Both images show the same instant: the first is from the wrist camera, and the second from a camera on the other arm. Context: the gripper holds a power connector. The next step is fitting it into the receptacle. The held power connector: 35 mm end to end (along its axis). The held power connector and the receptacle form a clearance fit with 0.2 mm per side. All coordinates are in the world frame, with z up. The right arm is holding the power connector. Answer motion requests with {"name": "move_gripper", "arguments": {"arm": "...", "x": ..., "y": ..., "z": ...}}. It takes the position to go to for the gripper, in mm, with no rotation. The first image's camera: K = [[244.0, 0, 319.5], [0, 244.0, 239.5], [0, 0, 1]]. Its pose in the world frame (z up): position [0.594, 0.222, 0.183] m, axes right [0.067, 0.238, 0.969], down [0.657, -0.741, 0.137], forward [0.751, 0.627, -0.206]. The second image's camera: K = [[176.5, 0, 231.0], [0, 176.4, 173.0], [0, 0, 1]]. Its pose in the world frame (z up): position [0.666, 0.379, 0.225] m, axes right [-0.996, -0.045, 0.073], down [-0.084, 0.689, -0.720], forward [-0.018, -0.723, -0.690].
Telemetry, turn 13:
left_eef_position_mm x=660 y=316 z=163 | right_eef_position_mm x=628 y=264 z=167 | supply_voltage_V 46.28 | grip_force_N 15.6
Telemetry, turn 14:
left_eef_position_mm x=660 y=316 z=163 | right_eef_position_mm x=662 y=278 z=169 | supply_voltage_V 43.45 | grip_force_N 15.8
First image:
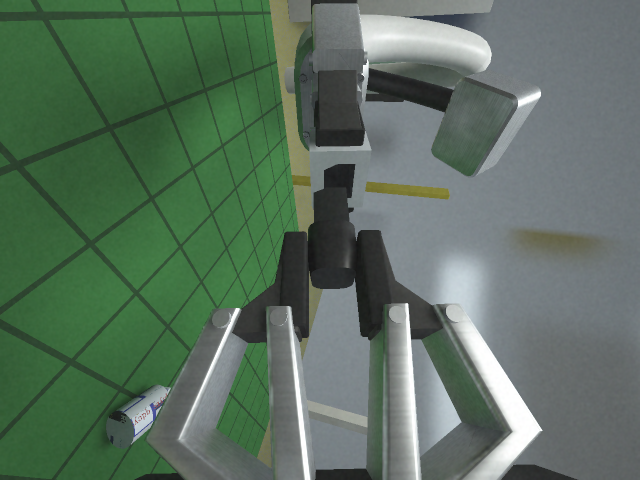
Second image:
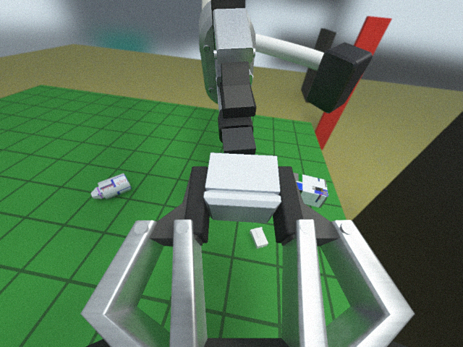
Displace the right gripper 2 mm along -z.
{"name": "move_gripper", "arguments": {"arm": "right", "x": 662, "y": 278, "z": 167}}

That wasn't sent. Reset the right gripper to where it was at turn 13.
{"name": "move_gripper", "arguments": {"arm": "right", "x": 628, "y": 264, "z": 167}}
